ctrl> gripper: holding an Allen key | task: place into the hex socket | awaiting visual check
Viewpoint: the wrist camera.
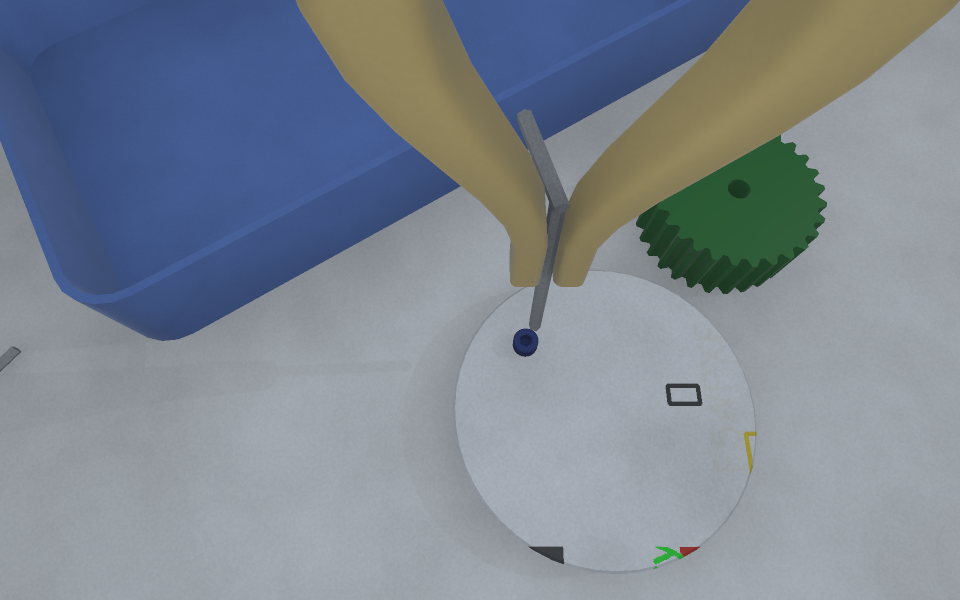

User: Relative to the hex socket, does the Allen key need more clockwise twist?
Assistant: Yes.

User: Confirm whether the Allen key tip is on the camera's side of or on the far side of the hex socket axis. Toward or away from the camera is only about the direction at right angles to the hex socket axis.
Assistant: Far side

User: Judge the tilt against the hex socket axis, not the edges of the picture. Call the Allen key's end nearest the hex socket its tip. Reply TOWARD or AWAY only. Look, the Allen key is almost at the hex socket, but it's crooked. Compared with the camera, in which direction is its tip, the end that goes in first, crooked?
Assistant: TOWARD
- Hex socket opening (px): (526, 340)
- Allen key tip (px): (534, 326)
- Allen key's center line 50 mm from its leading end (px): (554, 221)
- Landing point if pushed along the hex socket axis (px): (531, 337)
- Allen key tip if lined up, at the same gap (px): (528, 328)
